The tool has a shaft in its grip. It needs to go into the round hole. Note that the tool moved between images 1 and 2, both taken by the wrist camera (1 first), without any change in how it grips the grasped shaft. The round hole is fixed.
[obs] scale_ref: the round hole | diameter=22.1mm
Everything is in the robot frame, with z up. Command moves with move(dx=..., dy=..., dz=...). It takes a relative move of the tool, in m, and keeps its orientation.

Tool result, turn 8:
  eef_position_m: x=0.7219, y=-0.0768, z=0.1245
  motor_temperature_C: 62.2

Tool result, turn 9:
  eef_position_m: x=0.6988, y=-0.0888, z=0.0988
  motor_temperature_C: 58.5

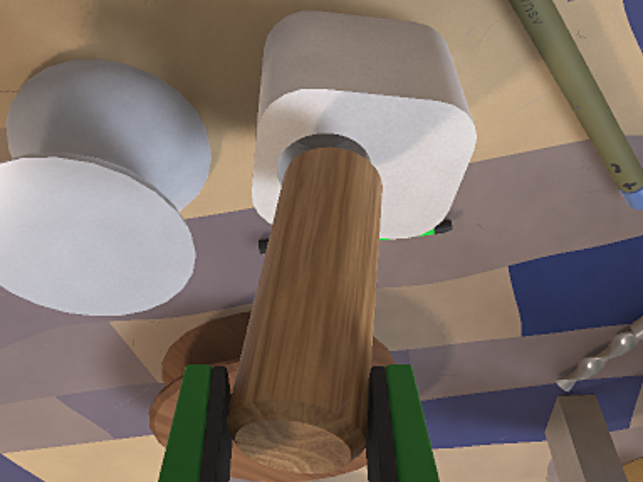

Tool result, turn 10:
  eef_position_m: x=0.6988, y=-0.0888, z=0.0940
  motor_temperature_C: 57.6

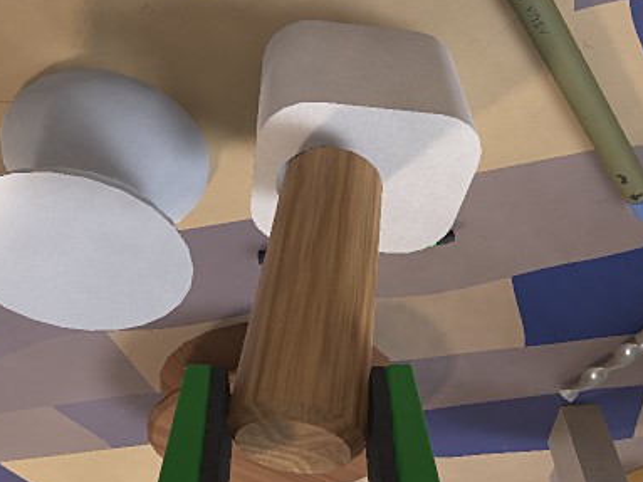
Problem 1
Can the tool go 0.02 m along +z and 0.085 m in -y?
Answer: move(dx=0.0000, dy=-0.0850, dz=0.0200)
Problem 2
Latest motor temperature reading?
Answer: 57.6 C
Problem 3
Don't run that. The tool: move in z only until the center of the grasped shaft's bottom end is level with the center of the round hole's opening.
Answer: move(dx=0.0000, dy=0.0000, dz=-0.0028)
